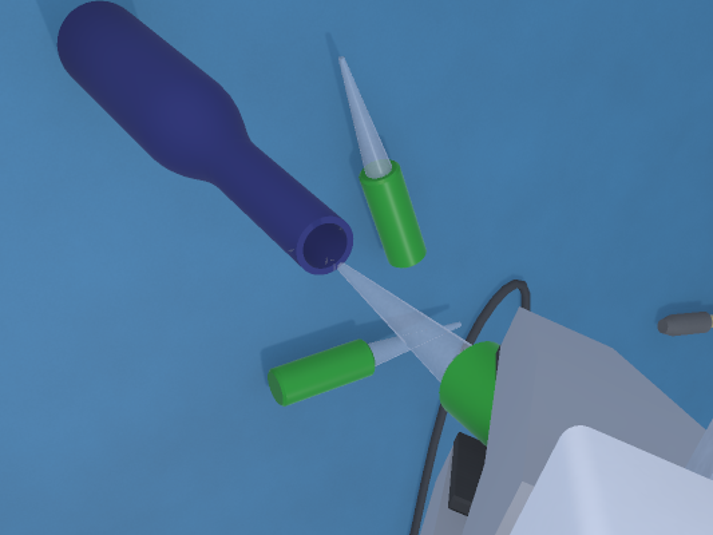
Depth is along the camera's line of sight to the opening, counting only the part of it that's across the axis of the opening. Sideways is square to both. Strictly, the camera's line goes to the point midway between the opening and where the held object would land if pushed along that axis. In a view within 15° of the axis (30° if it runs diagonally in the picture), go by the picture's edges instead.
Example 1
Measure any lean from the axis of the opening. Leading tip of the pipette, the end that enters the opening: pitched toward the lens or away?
Toward the lens

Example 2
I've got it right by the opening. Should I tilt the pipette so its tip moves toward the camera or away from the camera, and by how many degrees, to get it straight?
Tip away from the camera, 4°

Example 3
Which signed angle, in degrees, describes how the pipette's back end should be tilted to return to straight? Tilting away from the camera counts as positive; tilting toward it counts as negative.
-4°

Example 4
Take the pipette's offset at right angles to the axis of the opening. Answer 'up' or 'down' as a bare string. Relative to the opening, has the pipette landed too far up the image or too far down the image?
down
